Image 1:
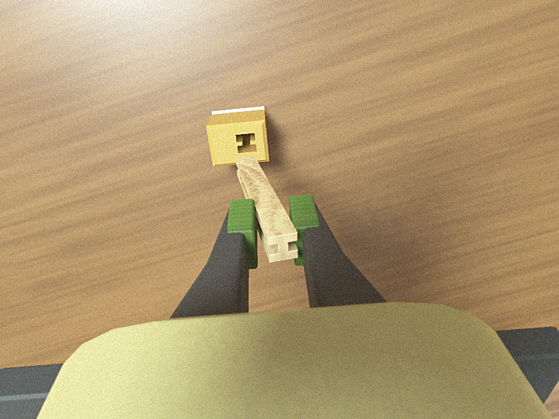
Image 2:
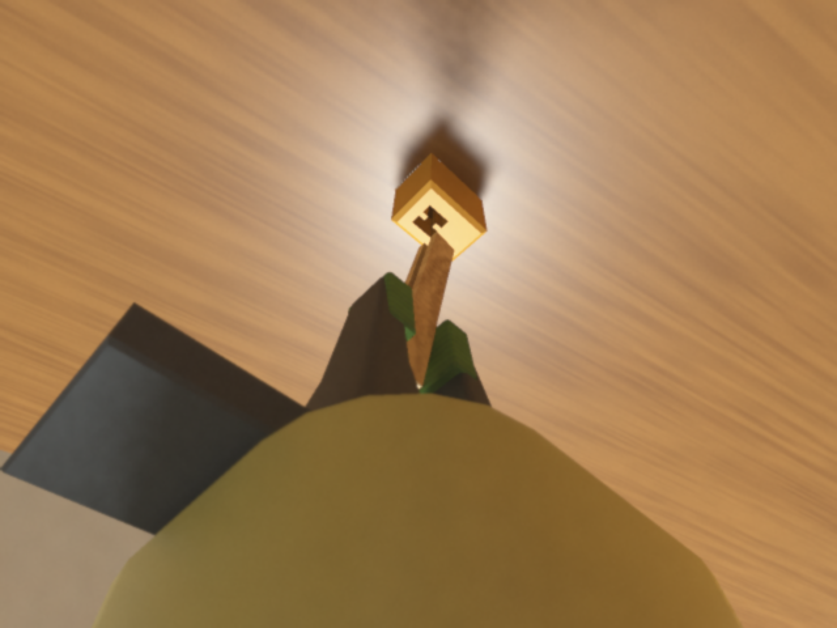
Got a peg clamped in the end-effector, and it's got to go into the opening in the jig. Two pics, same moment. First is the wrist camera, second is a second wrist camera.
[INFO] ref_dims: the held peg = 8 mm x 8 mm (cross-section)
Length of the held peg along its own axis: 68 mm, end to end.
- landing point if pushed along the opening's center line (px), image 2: [436, 215]
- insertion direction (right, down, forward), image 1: [-0.05, -0.45, 0.89]
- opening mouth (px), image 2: [430, 221]
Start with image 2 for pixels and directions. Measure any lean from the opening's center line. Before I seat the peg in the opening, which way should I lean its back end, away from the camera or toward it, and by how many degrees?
Away from the camera, by 7.4 degrees.
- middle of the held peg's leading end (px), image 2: [436, 248]
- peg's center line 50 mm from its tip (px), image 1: [269, 217]
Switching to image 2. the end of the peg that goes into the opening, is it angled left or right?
right
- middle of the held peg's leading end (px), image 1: [245, 165]
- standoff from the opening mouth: 22 mm
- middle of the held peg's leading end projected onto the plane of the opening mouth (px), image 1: [247, 149]
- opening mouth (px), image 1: [246, 143]
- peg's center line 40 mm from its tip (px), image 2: [416, 312]
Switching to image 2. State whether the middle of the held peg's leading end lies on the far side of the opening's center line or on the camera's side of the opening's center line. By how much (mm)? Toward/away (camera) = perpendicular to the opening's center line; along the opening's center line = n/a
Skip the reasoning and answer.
camera's side, 2 mm
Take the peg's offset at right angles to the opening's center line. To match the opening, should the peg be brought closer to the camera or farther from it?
Farther
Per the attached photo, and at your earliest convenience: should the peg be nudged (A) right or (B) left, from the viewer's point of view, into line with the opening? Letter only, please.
B
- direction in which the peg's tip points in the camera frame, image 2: [0.15, -0.50, 0.85]
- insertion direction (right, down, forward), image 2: [0.03, -0.61, 0.79]
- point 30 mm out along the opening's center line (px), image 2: [429, 268]
